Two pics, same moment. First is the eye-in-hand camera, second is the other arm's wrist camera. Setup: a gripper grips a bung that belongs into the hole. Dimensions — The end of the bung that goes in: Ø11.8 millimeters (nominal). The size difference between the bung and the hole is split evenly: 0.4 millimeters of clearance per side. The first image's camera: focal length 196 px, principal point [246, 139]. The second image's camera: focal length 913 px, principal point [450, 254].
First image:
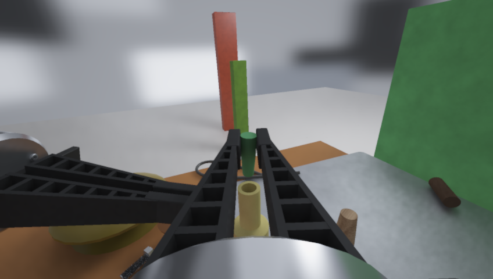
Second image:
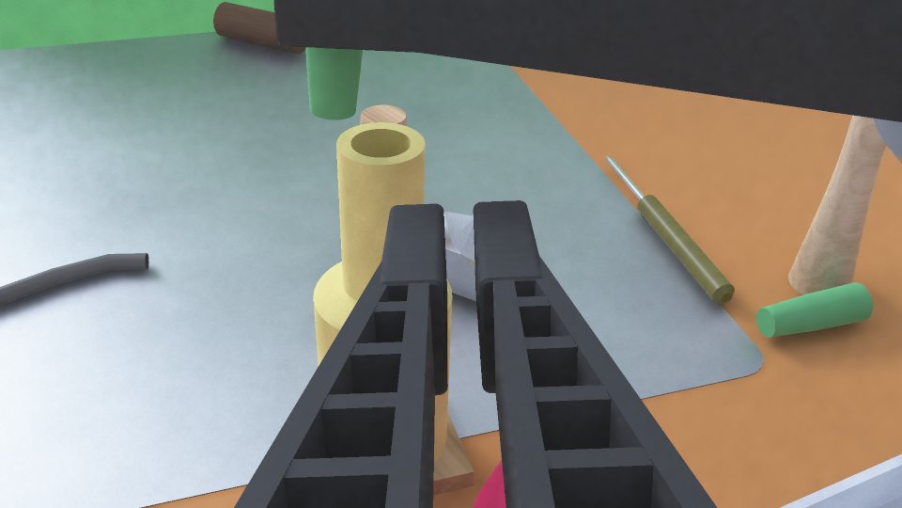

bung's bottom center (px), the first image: [248, 173]
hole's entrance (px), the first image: [248, 187]
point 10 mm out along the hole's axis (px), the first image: [248, 177]
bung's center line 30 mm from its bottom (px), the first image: [248, 141]
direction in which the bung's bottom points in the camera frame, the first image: [-0.01, 0.90, 0.44]
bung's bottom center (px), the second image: [332, 110]
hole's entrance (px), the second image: [380, 142]
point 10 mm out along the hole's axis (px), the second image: [380, 99]
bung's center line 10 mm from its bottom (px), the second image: [333, 64]
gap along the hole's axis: 7.1 mm
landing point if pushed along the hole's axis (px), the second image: [334, 141]
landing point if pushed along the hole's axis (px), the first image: [248, 180]
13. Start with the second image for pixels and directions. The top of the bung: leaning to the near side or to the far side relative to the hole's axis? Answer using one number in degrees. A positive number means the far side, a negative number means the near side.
2
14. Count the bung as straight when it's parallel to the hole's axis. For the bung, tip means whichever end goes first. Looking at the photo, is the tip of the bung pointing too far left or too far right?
It's pointing too far left.
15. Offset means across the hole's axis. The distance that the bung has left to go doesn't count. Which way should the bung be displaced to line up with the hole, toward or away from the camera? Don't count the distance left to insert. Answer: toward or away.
toward
